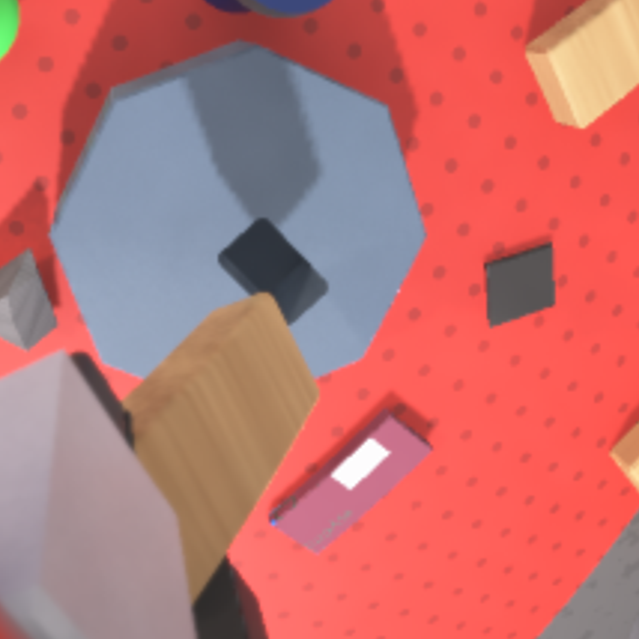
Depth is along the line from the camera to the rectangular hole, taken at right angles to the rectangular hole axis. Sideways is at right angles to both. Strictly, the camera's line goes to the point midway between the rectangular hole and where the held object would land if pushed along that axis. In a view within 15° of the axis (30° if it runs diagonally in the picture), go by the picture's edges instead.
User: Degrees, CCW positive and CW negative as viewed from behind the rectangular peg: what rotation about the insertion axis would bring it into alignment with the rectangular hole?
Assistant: 14°
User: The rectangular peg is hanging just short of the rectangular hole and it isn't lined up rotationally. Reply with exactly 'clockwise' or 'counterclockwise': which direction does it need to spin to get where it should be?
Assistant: counterclockwise
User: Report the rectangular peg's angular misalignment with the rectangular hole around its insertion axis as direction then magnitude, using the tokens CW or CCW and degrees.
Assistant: CW 14
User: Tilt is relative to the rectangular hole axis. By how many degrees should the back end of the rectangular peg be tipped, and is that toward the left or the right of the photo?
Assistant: 27°, toward the right.
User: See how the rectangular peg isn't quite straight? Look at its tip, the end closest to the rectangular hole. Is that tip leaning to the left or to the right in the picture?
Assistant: Right
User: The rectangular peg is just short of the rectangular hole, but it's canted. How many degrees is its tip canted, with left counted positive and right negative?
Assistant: -27°
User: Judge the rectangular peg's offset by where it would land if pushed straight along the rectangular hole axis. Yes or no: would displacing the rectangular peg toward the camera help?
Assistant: Yes
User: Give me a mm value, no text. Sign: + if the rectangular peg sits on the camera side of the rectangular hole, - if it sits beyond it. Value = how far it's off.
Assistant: -3
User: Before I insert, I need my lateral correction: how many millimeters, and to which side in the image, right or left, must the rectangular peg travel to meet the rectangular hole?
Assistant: 9 mm, right
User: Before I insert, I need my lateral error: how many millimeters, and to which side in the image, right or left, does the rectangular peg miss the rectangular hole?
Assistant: 9 mm, left
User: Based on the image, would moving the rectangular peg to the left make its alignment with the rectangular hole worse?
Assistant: Yes
